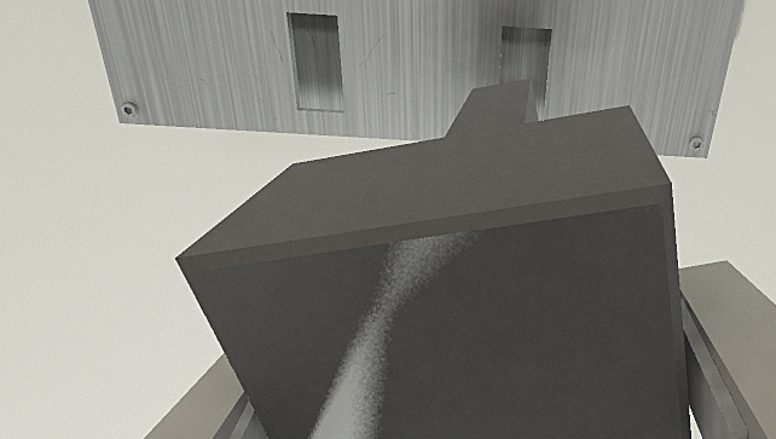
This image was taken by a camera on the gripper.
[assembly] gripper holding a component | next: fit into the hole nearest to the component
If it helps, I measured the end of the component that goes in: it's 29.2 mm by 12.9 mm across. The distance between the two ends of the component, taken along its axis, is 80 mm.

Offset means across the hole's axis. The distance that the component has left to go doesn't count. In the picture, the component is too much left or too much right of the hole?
Too much left
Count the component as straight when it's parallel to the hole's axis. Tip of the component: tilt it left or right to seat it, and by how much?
Left by 4°
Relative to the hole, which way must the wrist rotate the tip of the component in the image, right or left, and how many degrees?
Left, 4 degrees
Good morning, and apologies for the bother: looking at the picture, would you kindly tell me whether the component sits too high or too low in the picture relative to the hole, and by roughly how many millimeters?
Too low, by 1 mm
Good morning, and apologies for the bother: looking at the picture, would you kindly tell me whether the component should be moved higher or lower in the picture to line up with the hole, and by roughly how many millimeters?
Higher, by 1 mm
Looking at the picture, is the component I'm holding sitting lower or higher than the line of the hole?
lower
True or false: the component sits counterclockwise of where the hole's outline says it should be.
True.
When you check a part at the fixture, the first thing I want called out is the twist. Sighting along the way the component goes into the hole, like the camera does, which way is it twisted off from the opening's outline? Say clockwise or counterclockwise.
counterclockwise
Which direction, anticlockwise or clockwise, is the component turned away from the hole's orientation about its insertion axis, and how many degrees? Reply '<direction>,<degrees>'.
anticlockwise,15
